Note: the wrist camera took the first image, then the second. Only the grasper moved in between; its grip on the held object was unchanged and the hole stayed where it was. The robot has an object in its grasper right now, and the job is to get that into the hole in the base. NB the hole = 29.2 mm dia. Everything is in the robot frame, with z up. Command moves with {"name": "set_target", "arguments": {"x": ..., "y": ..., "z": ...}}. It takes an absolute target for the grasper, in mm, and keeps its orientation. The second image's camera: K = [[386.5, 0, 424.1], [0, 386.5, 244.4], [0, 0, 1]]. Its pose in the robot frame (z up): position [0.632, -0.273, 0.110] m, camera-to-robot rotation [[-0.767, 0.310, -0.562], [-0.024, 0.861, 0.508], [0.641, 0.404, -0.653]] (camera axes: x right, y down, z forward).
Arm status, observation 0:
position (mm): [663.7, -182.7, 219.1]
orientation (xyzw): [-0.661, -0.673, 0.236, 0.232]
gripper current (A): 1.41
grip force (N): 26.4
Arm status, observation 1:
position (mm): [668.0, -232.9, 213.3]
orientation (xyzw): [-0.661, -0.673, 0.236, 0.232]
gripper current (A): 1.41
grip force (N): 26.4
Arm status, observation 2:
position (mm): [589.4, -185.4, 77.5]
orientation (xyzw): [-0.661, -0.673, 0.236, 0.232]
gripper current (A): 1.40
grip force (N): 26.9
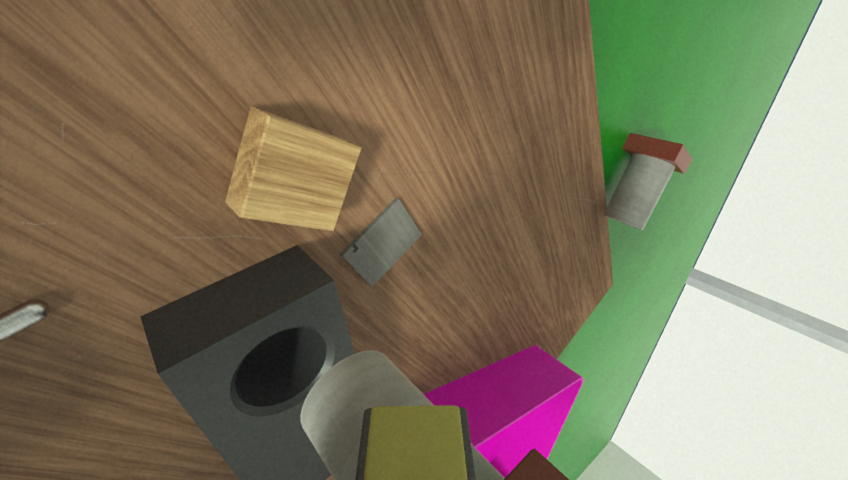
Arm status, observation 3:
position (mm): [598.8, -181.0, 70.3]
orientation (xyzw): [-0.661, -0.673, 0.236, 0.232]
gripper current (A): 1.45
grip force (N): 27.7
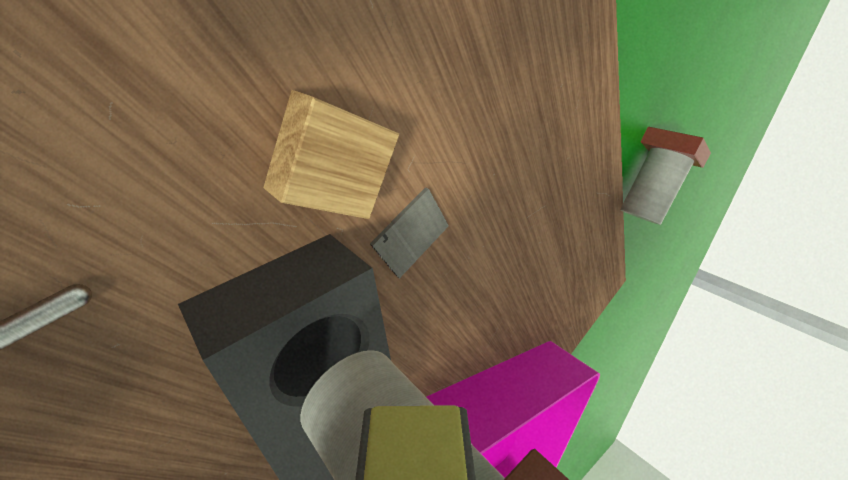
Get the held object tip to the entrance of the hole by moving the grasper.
{"name": "set_target", "arguments": {"x": 598.7, "y": -181.0, "z": 54.8}}
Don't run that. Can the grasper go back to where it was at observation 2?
{"name": "set_target", "arguments": {"x": 589.4, "y": -185.4, "z": 77.5}}
